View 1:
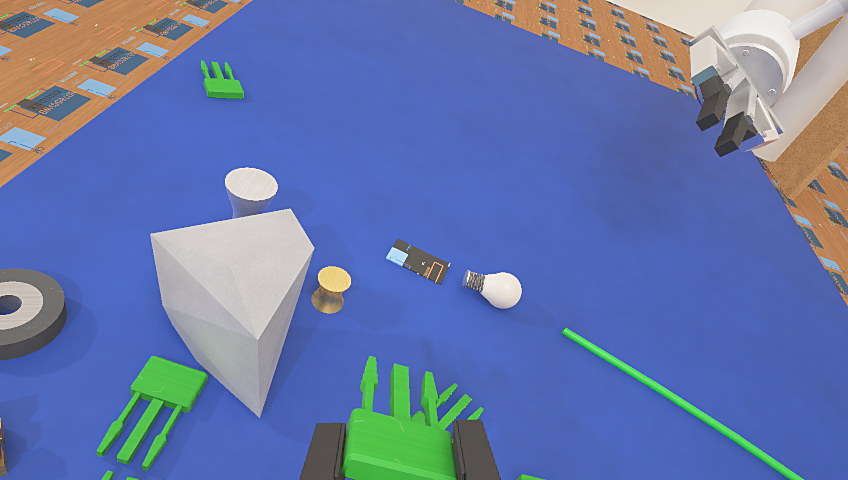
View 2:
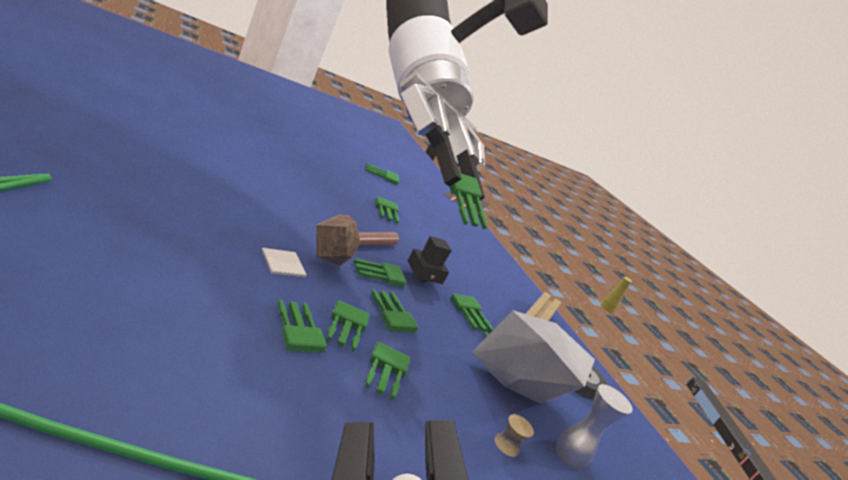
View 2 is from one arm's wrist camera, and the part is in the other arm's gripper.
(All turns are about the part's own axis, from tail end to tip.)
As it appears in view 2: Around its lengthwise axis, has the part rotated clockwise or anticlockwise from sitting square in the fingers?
Anticlockwise
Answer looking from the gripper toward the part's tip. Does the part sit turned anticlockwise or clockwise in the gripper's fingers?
Clockwise
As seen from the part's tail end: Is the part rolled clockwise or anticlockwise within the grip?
Clockwise
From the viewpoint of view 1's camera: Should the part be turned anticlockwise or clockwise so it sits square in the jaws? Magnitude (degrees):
Anticlockwise, 18°
